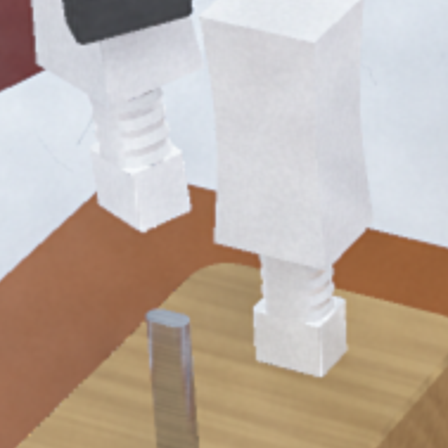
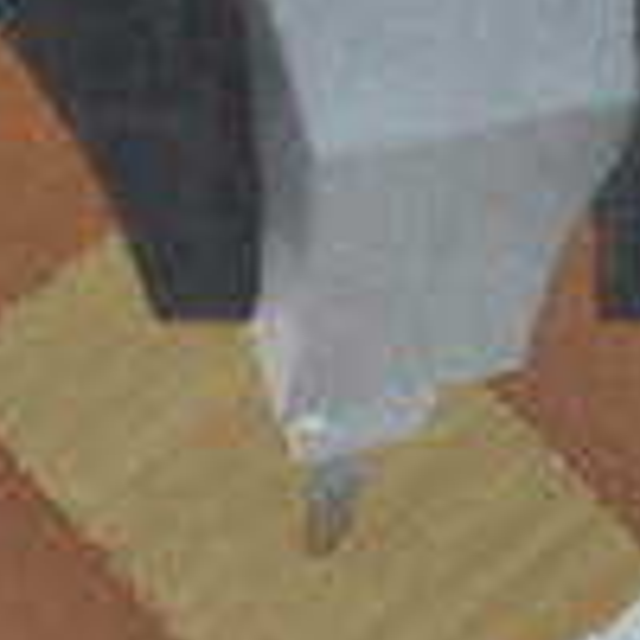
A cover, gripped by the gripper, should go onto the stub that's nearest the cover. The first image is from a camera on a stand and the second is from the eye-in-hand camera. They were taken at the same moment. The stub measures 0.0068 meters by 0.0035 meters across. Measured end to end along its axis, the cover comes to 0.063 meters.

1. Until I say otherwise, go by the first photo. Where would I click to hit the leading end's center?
(145, 207)
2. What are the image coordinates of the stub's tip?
(167, 318)
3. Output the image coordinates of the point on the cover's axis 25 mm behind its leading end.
(118, 54)
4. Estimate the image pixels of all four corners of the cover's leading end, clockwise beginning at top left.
(97, 205), (148, 182), (193, 210), (141, 233)
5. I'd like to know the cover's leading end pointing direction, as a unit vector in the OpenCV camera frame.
[0.09, 0.89, 0.45]
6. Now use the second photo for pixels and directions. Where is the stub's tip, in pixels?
(332, 477)
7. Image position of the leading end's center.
(345, 407)
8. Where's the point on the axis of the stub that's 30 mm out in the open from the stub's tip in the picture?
(339, 392)
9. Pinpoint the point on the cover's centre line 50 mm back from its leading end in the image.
(420, 125)
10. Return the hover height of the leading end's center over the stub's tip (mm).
19 mm
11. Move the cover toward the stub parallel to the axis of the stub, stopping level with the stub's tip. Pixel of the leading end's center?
(340, 459)
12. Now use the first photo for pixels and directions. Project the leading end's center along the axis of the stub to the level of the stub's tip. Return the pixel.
(153, 318)
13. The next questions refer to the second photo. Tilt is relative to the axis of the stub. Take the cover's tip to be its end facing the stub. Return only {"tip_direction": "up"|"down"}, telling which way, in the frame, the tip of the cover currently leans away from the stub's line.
{"tip_direction": "down"}
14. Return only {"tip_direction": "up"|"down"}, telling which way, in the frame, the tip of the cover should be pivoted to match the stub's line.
{"tip_direction": "up"}
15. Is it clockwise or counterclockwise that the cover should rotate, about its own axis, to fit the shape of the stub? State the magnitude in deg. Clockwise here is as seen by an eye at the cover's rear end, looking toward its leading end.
counterclockwise, 27°
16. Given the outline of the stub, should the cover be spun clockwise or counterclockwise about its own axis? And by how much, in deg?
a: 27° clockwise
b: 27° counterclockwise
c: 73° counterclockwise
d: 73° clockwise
b
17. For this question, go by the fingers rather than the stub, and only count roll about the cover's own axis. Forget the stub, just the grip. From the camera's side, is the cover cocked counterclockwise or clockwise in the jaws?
counterclockwise
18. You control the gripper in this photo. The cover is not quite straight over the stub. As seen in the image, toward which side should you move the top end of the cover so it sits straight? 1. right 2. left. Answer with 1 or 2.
2
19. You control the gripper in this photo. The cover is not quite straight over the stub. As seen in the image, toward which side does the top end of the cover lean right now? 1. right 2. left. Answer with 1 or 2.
1
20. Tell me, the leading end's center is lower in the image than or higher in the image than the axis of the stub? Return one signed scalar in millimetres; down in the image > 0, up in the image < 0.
-2
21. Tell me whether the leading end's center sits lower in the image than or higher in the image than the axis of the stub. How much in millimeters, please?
higher, 2 mm
